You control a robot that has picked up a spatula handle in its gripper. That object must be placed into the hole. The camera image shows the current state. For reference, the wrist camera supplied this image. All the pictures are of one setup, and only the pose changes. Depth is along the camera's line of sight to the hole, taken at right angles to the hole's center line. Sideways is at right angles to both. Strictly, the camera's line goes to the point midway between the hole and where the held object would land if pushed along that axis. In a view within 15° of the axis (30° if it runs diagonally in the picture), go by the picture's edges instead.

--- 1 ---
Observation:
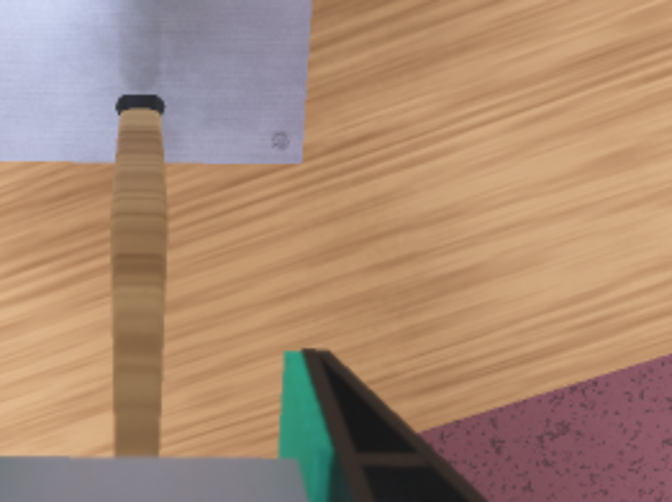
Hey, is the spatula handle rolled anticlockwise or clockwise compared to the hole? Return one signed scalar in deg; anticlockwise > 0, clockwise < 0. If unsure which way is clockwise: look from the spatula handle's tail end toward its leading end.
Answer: 0
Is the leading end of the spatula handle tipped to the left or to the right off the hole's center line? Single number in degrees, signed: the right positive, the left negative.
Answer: 0
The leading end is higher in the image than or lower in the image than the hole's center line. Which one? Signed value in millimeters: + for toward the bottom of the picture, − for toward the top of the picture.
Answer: 0.0
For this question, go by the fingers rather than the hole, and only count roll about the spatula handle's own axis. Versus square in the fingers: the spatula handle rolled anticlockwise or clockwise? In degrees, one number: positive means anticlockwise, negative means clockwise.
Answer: 0
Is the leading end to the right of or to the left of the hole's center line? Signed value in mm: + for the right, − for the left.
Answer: 0.0
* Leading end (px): (140, 113)
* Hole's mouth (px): (140, 106)
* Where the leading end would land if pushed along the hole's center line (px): (140, 106)
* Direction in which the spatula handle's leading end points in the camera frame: [-0.01, -0.28, 0.96]

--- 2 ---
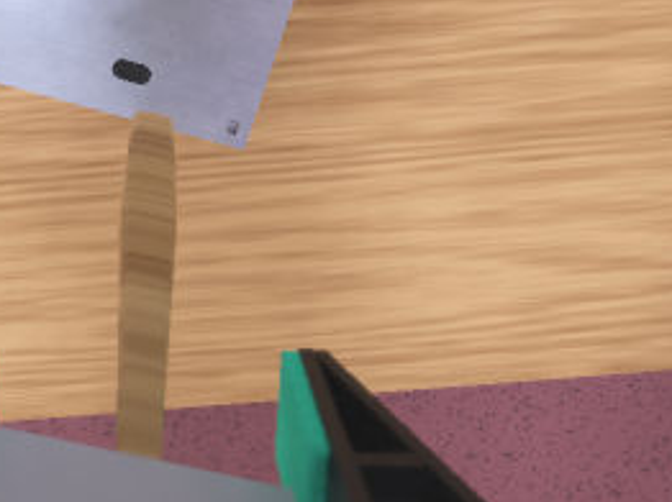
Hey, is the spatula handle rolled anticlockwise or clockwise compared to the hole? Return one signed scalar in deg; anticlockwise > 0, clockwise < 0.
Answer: 3
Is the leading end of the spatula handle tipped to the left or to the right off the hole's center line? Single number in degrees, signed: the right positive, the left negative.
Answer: 1
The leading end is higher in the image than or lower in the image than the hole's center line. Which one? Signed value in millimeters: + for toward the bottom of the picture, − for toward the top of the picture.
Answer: -2.2
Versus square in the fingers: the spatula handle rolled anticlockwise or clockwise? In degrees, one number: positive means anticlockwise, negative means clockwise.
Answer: -13
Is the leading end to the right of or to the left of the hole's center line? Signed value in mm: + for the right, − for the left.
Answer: 5.6
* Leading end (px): (153, 117)
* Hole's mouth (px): (131, 71)
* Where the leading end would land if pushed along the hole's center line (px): (150, 64)
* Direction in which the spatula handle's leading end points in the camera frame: [0.02, -0.27, 0.96]

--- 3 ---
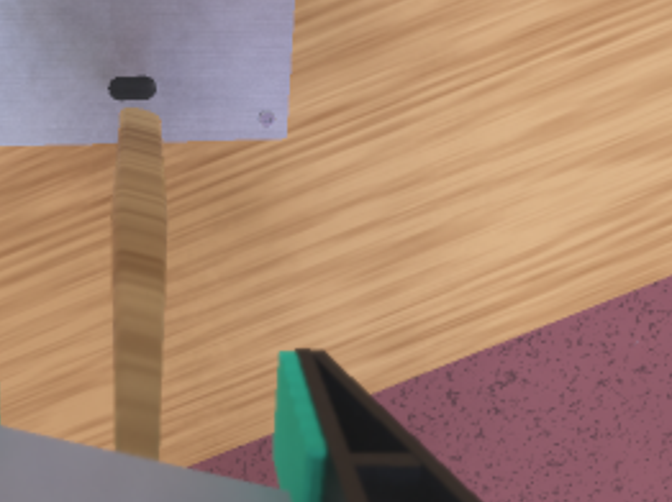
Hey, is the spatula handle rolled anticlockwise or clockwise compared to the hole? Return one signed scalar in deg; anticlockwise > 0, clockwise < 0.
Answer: -14
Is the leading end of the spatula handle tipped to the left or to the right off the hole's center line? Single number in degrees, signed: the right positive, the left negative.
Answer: 6
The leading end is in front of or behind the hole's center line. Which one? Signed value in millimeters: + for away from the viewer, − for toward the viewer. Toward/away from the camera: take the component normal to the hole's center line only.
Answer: 3.0
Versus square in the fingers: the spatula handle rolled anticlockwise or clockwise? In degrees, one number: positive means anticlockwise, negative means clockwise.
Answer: -14
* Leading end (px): (140, 113)
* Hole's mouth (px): (132, 88)
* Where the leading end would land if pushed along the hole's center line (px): (134, 100)
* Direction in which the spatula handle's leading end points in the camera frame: [-0.01, -0.28, 0.96]

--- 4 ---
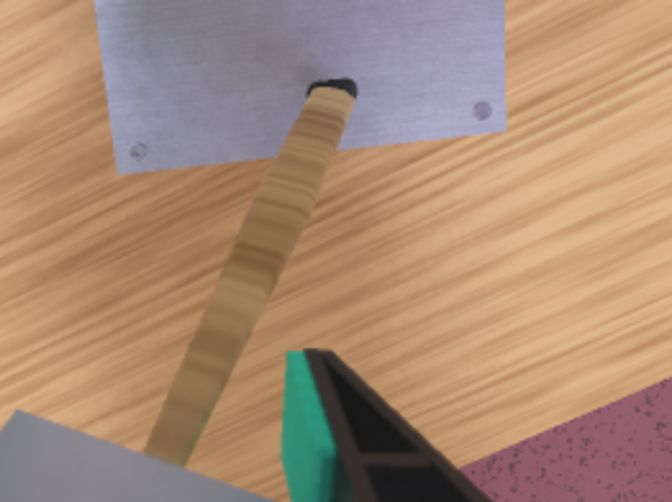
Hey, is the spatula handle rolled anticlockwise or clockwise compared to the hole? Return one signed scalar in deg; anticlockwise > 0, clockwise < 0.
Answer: -16
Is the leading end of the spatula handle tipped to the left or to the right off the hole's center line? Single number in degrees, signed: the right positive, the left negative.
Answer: 19
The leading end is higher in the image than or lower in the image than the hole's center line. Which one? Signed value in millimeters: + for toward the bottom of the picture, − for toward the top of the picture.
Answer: -0.8
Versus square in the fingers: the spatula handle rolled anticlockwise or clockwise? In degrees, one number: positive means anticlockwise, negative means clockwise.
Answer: -8
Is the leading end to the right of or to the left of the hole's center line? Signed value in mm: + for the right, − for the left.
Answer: -0.3
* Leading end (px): (334, 93)
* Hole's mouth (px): (332, 92)
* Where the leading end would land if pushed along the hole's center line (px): (331, 89)
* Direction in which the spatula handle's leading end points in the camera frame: [0.32, -0.31, 0.89]

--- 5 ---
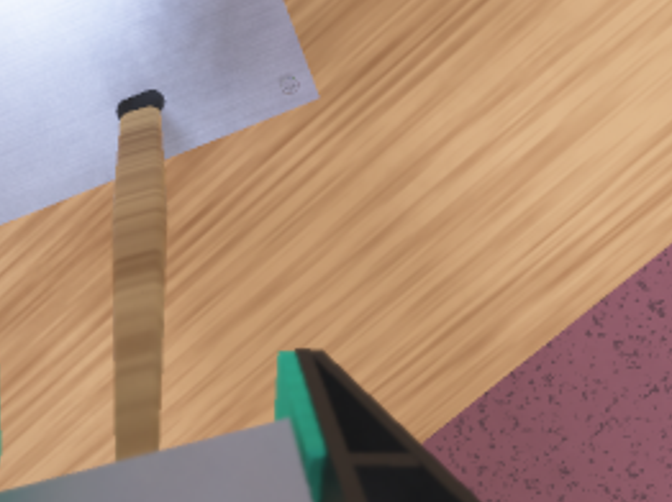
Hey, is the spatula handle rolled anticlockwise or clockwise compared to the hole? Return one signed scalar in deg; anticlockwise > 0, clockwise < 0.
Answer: -6
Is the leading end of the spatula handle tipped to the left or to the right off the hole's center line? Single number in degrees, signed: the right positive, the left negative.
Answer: 0
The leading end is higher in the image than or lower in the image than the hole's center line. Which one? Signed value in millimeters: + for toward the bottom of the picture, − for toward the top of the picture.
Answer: 1.5
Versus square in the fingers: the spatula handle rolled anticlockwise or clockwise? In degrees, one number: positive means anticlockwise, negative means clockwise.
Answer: 17
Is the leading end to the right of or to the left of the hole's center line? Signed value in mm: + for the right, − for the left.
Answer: 0.0
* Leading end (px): (140, 113)
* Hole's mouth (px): (140, 106)
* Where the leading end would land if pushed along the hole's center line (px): (140, 112)
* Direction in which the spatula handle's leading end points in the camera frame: [-0.01, -0.28, 0.96]

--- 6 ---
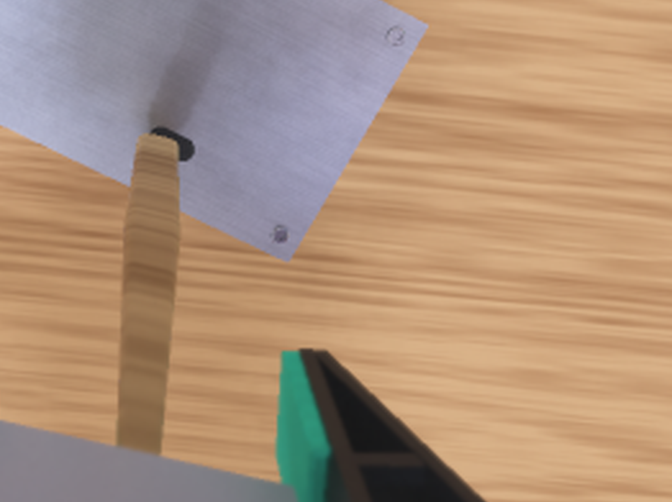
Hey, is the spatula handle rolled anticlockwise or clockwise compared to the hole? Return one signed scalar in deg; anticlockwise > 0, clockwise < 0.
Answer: 14
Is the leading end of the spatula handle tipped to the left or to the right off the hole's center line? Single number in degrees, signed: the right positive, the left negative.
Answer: 1
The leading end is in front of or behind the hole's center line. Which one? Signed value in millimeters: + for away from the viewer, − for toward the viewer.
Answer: -1.7
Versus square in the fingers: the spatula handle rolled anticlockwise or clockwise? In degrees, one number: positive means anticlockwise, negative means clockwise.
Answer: -13
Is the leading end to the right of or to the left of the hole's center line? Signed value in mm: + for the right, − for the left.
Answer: -3.1
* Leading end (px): (157, 140)
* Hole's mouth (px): (171, 144)
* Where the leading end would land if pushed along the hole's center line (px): (157, 137)
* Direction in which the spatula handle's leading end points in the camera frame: [0.02, -0.22, 0.97]

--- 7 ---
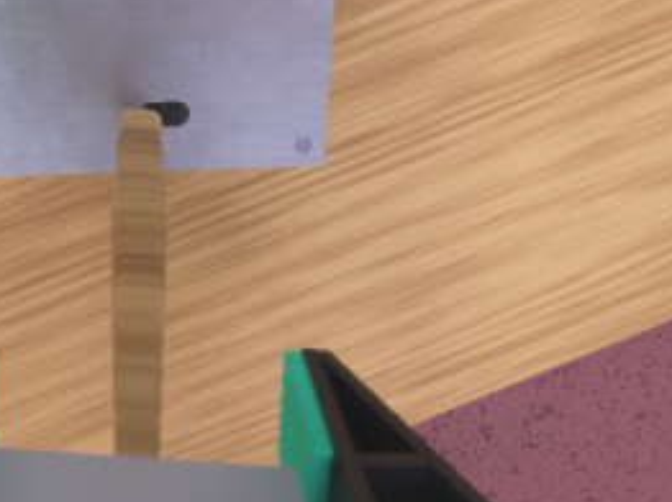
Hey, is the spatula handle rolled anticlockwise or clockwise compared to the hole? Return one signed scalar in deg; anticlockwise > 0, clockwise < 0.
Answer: -4
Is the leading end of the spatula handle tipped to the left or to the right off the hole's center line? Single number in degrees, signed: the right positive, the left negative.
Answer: 7
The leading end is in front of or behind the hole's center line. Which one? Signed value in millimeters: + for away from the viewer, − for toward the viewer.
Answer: -3.1
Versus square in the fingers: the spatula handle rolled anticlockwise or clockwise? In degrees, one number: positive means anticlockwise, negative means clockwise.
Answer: -4
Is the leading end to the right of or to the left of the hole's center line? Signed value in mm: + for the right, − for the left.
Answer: -4.8
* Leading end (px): (140, 113)
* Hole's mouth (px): (164, 114)
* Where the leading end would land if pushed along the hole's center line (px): (140, 113)
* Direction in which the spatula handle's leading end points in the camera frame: [-0.01, -0.28, 0.96]

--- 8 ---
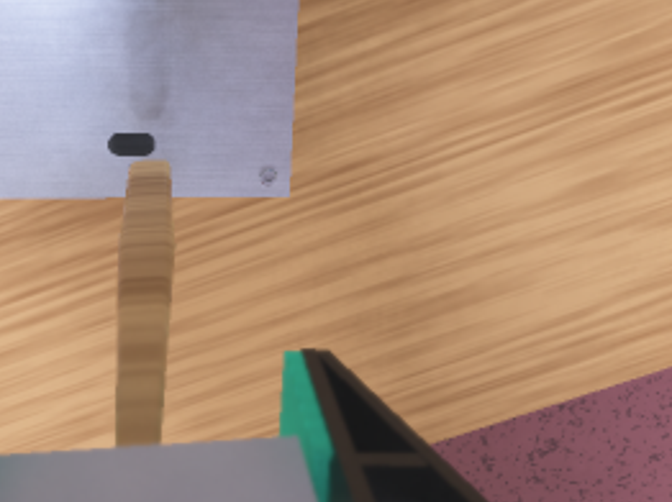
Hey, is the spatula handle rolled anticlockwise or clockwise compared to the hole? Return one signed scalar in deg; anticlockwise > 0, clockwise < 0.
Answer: 4
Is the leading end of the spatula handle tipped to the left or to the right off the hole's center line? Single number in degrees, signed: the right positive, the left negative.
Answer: 1
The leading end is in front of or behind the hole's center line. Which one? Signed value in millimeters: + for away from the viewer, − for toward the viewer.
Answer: 1.7
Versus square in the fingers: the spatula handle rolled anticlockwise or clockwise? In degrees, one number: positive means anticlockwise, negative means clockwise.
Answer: 5
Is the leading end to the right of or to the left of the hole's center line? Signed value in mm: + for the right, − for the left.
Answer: 4.3
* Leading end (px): (149, 164)
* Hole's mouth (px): (131, 144)
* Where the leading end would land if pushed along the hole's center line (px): (149, 151)
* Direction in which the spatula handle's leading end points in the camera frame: [0.01, -0.17, 0.98]
